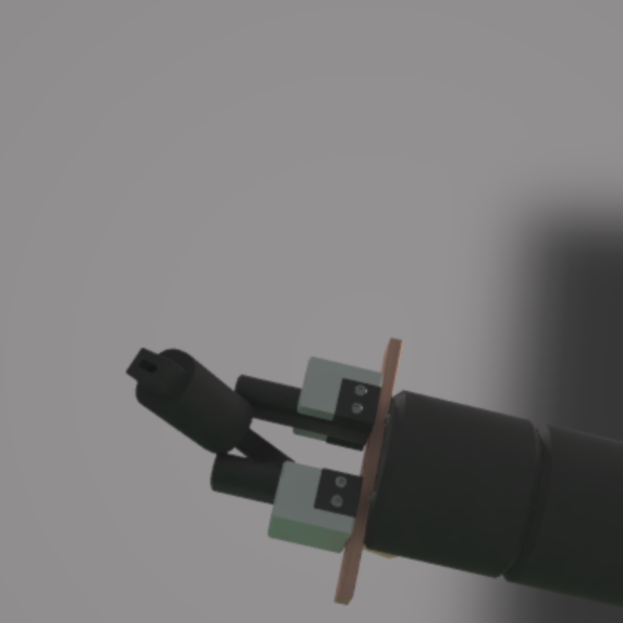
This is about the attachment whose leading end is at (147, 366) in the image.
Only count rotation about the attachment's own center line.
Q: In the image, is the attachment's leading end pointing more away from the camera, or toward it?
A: toward
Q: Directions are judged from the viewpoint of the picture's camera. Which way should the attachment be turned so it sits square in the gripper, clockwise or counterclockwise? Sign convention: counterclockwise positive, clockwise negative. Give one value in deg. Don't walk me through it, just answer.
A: 22
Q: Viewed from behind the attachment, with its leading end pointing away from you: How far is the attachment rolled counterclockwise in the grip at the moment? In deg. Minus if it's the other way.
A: 22
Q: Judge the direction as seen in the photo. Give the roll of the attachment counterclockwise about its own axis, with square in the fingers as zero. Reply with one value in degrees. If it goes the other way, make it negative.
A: -22
